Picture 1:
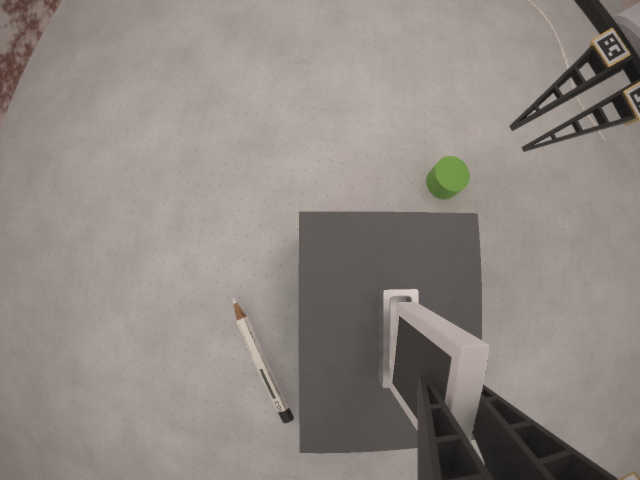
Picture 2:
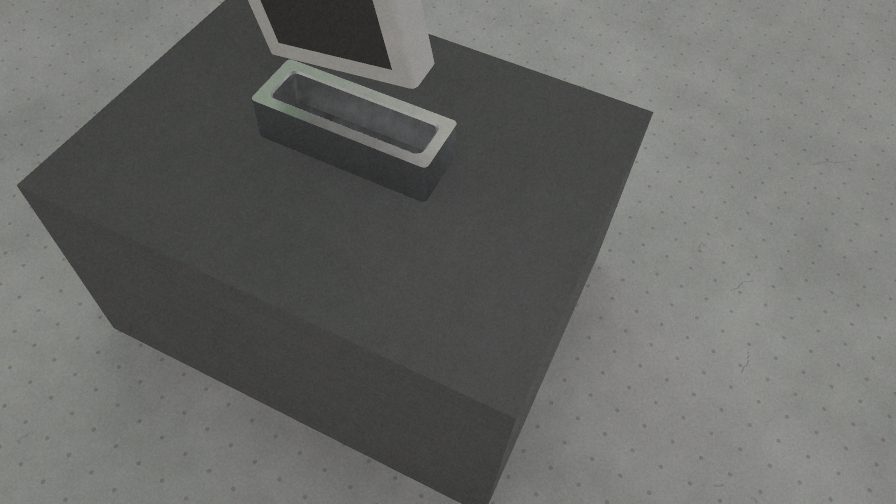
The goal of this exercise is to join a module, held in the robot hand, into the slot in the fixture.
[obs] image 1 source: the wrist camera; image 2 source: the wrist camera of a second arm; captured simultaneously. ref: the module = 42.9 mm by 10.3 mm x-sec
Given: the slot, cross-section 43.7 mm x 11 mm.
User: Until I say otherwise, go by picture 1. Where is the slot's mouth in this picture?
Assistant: [401, 339]
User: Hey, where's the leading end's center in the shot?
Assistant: [403, 346]
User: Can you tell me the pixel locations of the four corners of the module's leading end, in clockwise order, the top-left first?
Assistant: [397, 302], [416, 302], [407, 385], [389, 387]
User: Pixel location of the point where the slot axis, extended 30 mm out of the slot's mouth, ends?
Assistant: [417, 348]
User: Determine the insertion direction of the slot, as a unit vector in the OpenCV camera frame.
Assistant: [0.00, 0.15, 0.99]
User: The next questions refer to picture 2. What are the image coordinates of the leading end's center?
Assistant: [350, 58]
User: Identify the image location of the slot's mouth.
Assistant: [353, 110]
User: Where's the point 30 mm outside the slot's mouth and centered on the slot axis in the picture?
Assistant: [345, 10]
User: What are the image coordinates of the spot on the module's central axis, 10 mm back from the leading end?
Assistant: [338, 24]
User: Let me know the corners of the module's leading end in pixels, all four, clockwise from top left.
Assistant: [292, 31], [434, 63], [415, 89], [272, 54]
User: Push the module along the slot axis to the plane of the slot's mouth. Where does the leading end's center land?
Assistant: [353, 102]
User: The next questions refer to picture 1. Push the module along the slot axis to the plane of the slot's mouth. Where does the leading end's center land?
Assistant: [396, 342]
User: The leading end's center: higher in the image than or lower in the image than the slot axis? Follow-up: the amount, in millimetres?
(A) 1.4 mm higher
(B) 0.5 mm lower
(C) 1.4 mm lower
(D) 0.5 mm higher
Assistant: C
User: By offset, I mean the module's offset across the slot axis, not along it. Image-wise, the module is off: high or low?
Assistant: Low
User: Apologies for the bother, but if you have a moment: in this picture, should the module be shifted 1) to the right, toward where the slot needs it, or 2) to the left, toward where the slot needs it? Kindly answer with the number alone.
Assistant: 1
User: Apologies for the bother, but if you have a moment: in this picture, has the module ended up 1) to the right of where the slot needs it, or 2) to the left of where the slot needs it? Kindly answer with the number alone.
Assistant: 2
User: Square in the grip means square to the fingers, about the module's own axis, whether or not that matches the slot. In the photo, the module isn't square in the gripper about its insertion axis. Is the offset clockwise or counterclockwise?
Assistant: Clockwise
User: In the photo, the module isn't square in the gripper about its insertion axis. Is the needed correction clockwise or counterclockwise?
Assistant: Counterclockwise
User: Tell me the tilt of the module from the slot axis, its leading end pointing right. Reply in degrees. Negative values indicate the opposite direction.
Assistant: -5
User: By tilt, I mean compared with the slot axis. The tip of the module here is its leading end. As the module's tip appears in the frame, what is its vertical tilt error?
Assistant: Tip tilted up
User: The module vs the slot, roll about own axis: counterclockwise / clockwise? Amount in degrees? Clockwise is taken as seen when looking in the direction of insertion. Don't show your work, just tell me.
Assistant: Clockwise, 2°
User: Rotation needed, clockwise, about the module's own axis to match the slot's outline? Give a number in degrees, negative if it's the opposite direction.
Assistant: -2
